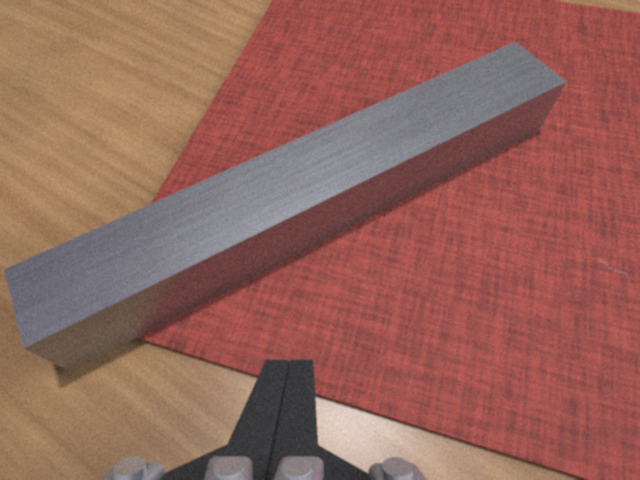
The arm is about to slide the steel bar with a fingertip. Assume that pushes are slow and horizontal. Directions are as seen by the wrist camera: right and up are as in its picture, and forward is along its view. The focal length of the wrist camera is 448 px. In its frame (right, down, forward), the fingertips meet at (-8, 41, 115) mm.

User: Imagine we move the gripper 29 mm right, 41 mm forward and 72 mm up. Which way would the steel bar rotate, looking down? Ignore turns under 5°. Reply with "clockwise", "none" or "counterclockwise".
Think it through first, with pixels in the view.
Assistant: The push goes from (290, 400) to (380, 152).
In the view, it goes mostly up.
The center of mass is at (319, 187).
The push's line passes right of the center of mass.
Pushing up, right of the center of mass, turns it counterclockwise.
Answer: counterclockwise
